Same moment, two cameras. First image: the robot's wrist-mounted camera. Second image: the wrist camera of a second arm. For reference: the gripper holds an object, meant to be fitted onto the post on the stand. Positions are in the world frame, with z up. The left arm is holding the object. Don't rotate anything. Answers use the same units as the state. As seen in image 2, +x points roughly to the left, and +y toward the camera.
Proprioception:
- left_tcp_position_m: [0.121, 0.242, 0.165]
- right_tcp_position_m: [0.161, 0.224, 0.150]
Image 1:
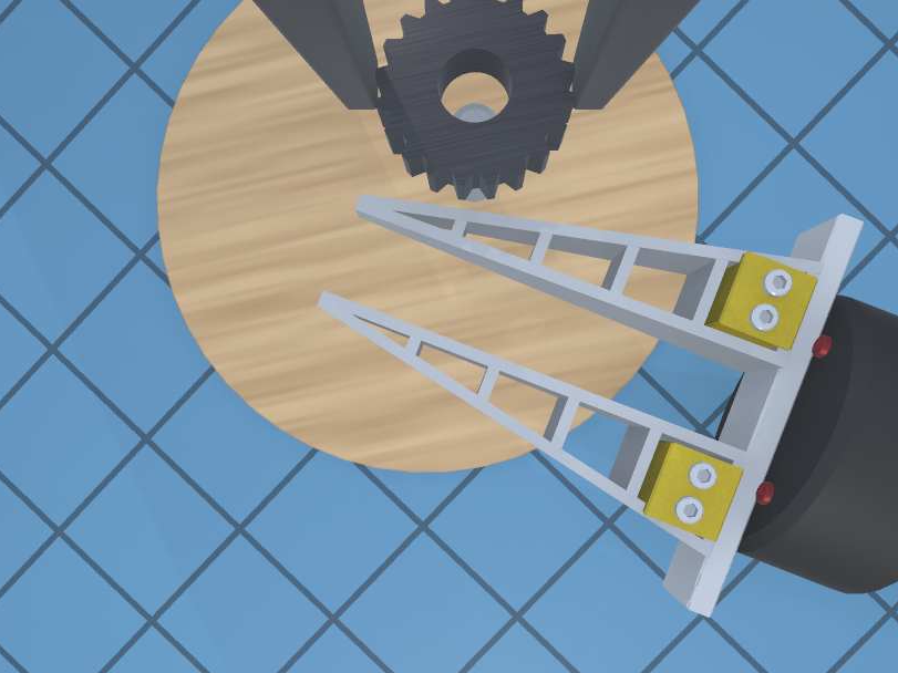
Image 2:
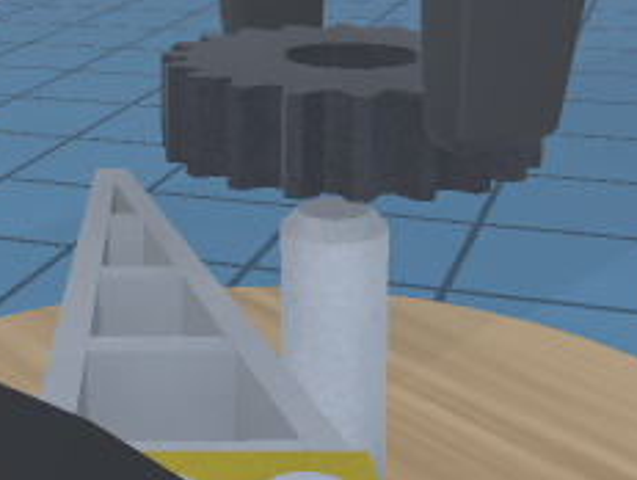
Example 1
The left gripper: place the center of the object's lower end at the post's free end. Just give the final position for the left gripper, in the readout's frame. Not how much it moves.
[0.123, 0.243, 0.158]
